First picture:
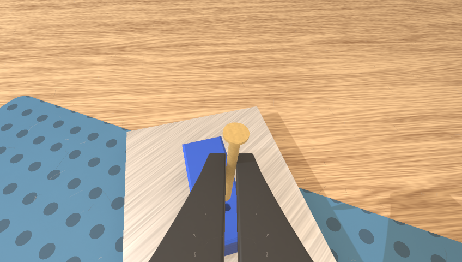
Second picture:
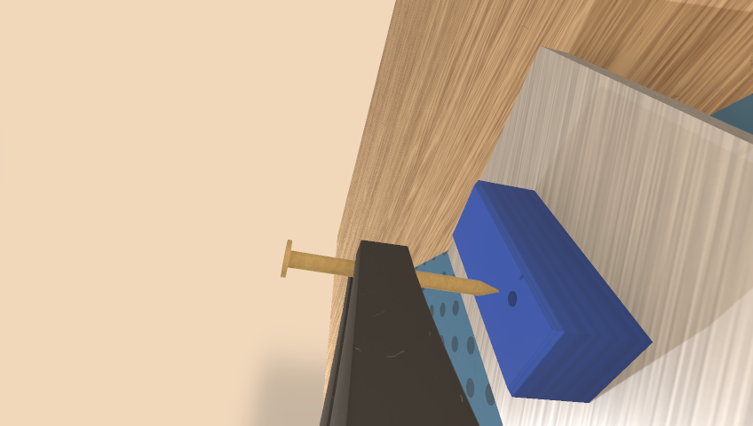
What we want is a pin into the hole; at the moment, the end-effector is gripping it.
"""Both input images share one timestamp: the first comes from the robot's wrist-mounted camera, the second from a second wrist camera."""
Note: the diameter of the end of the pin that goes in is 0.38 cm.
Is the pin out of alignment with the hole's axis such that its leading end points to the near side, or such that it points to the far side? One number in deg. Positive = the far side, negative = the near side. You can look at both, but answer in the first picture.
1
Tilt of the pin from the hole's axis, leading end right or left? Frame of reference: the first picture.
left
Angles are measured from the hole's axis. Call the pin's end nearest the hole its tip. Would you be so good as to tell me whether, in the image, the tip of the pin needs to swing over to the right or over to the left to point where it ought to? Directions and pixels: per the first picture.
It needs to swing 4° over to the right.
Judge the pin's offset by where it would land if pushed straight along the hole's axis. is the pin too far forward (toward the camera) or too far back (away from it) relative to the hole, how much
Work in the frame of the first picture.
too far back, 1.9 mm
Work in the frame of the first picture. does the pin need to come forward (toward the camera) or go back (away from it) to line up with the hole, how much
forward, 1.9 mm
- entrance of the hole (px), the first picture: x=227, y=207
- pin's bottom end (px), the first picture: x=226, y=201
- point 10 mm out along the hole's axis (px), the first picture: x=226, y=199
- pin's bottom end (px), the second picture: x=498, y=291
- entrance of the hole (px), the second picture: x=512, y=298
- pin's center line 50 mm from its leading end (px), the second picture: x=306, y=261
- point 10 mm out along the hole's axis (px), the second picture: x=476, y=294
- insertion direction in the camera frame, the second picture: [0.97, 0.16, 0.17]
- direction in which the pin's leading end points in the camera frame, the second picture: [0.95, 0.19, 0.24]
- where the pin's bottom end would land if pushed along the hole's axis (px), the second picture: x=509, y=292
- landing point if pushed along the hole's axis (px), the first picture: x=226, y=203
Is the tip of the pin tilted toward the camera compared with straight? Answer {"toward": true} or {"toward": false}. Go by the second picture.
{"toward": false}
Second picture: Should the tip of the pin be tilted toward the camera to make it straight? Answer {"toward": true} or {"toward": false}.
{"toward": true}
